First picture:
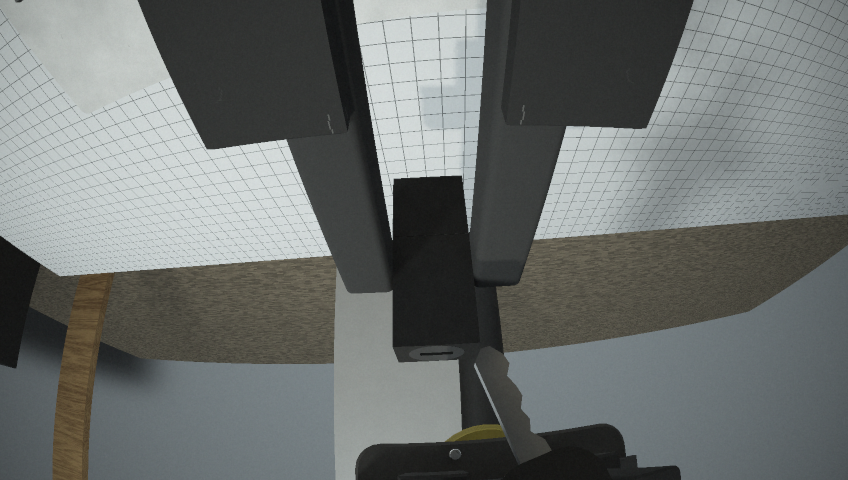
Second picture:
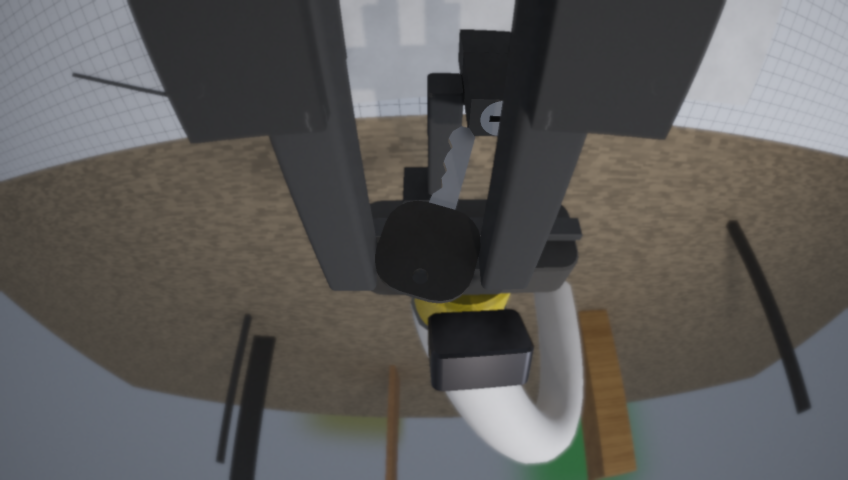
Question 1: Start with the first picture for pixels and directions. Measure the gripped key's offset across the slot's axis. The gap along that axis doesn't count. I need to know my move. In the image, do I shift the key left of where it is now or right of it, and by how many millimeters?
Left of it, 11.5 mm
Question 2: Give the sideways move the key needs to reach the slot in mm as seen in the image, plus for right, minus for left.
-11.5 mm
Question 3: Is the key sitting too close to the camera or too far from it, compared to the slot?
Too close
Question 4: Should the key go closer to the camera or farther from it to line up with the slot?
Farther
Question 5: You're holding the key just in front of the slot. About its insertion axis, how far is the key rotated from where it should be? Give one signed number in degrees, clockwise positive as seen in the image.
+6°
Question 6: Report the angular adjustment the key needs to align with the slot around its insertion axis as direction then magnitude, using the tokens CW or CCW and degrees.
CCW 6
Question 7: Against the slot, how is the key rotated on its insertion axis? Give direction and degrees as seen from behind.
Clockwise 6°
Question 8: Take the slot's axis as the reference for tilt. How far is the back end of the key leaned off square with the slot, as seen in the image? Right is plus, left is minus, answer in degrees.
17°
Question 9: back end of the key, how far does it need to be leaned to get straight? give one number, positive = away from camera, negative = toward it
+11°
